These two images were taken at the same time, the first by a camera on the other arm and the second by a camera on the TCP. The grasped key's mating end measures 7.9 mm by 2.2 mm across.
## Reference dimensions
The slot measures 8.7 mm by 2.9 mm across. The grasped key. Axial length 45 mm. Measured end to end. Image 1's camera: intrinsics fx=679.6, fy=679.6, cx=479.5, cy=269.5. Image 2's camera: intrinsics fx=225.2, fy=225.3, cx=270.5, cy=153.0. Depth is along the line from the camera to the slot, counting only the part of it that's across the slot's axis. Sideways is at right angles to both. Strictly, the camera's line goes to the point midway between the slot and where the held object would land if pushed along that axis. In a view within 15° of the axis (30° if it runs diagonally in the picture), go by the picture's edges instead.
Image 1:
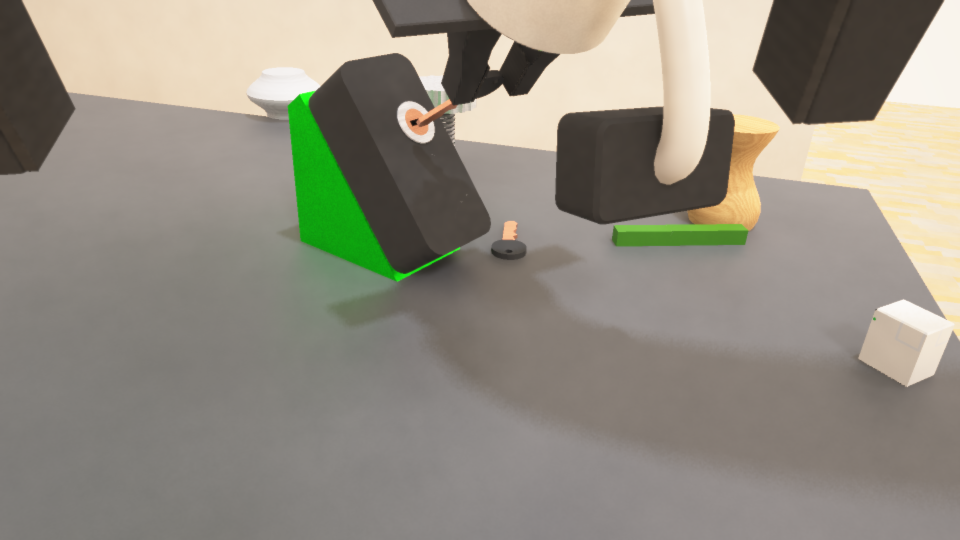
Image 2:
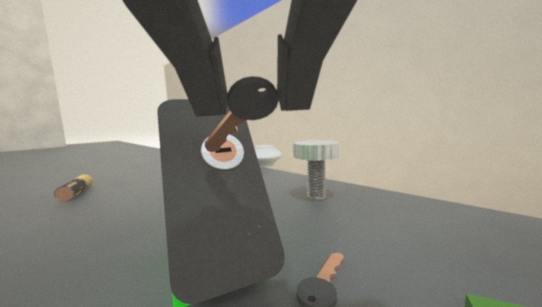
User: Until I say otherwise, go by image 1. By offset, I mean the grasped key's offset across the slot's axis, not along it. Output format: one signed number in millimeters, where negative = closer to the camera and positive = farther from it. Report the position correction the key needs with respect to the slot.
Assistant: 8.6

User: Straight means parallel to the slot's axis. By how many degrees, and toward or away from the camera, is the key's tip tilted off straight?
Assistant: 21 degrees, toward the camera.

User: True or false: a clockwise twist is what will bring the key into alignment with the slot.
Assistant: False

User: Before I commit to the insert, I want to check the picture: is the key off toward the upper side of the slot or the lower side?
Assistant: It's off toward the lower side in the picture.

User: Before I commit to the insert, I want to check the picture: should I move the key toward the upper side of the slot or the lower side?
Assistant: Move it toward the upper side in the picture.

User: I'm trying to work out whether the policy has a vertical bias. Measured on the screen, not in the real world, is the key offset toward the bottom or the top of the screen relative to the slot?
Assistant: Bottom
